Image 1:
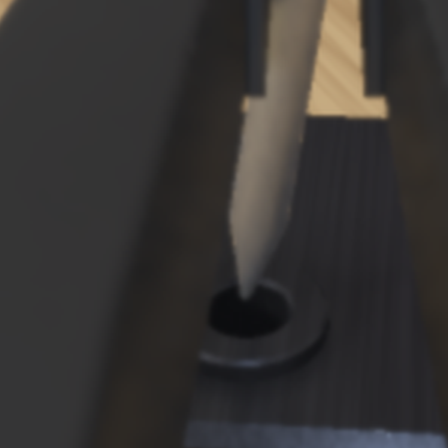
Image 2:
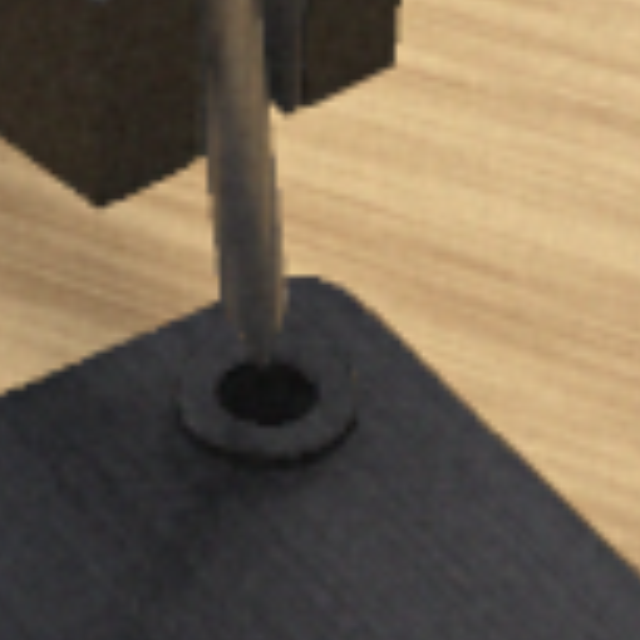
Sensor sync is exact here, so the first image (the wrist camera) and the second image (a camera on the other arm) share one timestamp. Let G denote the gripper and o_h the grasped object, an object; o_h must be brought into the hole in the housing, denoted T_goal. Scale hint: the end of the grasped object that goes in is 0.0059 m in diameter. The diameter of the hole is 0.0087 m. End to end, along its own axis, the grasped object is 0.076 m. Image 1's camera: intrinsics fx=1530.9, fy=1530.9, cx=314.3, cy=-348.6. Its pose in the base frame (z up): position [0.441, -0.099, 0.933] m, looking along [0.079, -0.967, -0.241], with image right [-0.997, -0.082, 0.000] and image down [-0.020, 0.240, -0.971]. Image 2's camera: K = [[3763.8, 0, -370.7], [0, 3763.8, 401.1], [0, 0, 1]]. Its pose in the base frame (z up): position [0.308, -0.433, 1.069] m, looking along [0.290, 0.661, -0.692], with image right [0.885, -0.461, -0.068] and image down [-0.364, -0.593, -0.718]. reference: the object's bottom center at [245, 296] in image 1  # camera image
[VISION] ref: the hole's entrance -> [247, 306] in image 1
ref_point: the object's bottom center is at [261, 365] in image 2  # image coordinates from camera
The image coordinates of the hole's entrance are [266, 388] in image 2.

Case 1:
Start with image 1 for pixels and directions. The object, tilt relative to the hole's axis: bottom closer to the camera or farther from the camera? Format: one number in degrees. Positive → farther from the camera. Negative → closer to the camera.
0
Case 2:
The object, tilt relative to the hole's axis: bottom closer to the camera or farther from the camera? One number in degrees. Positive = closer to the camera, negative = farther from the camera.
0
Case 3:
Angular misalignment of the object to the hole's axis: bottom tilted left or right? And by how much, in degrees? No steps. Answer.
Left, 9°
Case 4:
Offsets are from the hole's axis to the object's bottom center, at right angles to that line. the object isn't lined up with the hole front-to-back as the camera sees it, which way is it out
forward, toward the camera
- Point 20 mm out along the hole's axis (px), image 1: [245, 131]
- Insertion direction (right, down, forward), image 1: [0.00, 0.97, 0.24]
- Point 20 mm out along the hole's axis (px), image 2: [277, 223]
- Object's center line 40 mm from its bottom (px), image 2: [228, 53]
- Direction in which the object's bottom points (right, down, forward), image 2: [0.19, 0.64, 0.75]
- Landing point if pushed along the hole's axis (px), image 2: [260, 381]
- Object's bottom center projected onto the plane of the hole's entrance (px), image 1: [246, 313]
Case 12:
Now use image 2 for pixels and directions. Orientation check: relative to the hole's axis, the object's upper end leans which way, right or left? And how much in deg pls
Left, 6°
